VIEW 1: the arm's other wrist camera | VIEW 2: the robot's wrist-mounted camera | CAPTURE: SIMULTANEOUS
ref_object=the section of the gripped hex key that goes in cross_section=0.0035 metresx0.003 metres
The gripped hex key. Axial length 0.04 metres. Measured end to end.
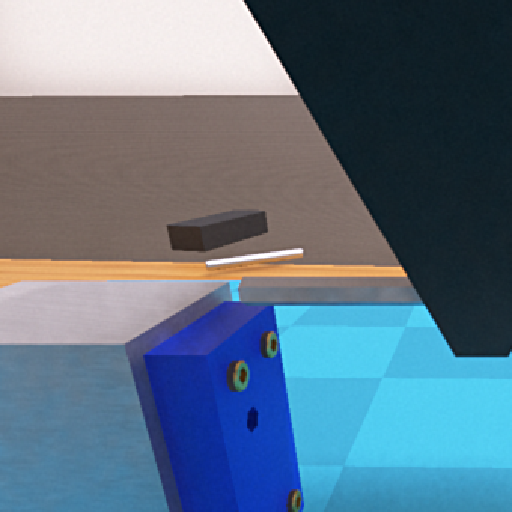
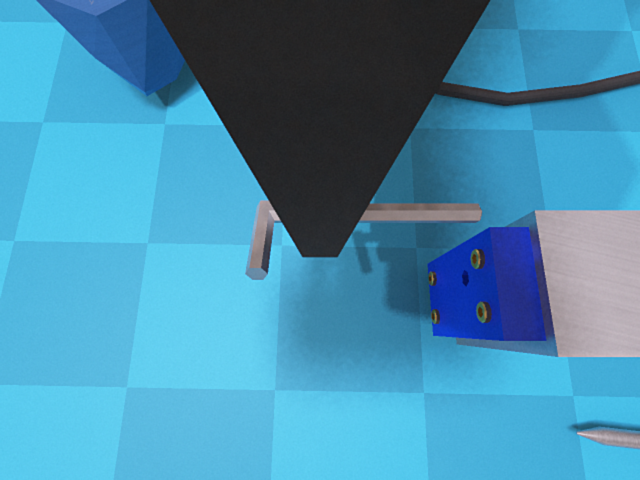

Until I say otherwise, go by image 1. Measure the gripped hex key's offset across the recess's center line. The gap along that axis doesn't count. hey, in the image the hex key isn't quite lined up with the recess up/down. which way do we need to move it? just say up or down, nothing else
down
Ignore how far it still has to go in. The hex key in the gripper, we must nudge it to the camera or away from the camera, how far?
Away from the camera, 17 mm.
